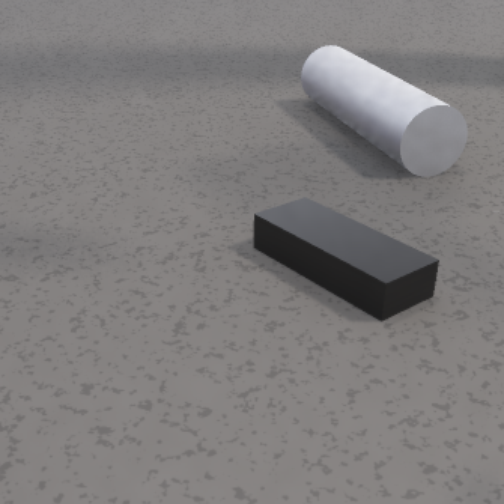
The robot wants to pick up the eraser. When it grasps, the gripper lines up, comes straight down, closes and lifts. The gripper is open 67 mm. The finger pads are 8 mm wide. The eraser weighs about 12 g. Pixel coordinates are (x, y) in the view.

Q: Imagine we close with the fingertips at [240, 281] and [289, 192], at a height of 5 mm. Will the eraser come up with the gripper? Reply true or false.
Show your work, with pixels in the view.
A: Way in: clear.
The fingers overlap it by 7 mm from their tips.
They only catch its edge, so the first finger pushes it aside.
Answer: false
